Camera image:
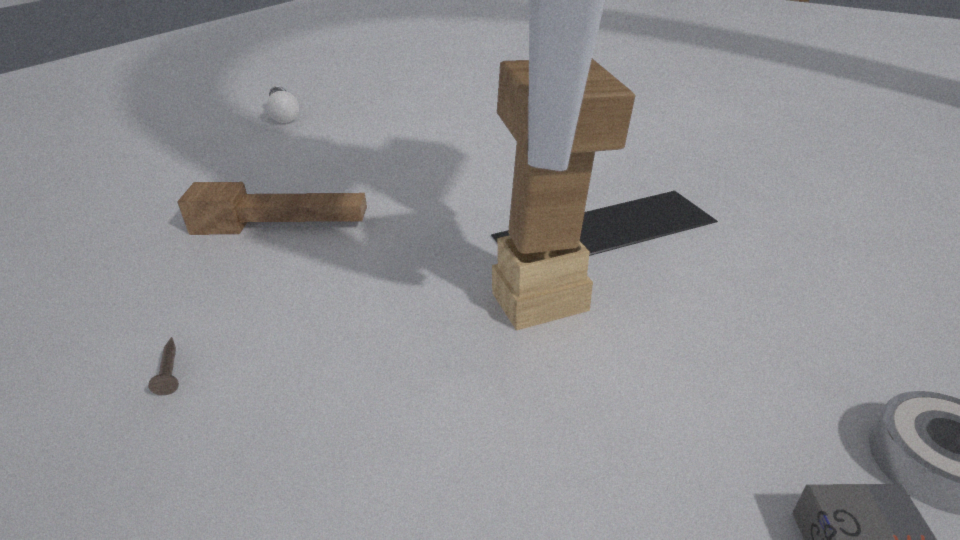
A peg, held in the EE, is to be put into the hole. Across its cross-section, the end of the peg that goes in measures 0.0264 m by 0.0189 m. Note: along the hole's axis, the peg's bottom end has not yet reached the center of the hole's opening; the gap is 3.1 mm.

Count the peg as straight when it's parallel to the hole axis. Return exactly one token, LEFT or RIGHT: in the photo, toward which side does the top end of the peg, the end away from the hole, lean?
RIGHT
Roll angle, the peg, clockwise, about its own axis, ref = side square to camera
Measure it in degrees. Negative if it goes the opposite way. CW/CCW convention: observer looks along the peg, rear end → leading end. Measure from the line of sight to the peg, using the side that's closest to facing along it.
-23.7
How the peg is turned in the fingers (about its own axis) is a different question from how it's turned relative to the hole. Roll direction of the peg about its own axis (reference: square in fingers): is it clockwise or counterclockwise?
counterclockwise
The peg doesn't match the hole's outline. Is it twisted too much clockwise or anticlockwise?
clockwise
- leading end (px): (543,237)
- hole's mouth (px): (542,244)
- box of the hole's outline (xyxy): [503, 226, 583, 263]
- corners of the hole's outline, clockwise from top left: (503,238), (561,226), (583,249), (522,263)
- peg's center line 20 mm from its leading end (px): (548,196)
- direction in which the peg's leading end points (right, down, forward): [-0.05, 0.80, 0.60]
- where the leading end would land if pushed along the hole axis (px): (542,244)
